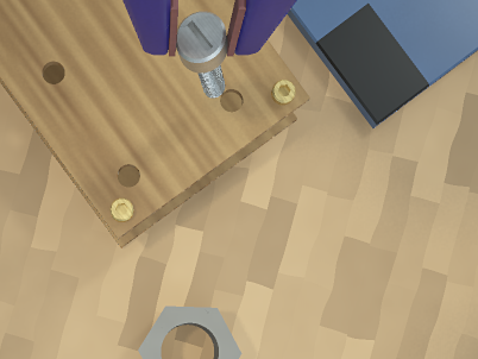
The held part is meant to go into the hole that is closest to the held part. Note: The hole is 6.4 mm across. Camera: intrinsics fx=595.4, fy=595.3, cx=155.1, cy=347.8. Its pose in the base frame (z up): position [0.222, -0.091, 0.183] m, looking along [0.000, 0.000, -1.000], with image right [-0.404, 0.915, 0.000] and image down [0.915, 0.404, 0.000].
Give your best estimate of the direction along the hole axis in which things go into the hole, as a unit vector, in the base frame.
[0.00, 0.00, -1.00]
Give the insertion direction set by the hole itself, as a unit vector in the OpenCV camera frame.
[0.00, 0.00, 1.00]
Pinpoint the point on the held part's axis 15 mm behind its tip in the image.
(206, 60)
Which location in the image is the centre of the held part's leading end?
(214, 87)
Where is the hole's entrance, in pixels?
(231, 100)
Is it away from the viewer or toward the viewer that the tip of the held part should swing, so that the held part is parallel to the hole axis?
toward
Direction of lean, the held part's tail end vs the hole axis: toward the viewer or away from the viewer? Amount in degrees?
3° toward
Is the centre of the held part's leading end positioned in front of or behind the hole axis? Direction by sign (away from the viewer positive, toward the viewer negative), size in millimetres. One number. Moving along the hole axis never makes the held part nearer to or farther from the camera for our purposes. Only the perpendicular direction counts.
-2
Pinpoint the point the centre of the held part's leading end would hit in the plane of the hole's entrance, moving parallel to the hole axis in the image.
(211, 101)
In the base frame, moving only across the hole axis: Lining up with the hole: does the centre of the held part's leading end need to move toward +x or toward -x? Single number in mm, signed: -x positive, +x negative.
3
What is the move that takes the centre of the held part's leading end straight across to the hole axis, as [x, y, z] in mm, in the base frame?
[-2.6, 5.1, 0.0]
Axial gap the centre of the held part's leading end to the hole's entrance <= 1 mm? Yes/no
no
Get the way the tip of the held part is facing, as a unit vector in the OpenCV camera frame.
[0.21, 0.00, 0.98]
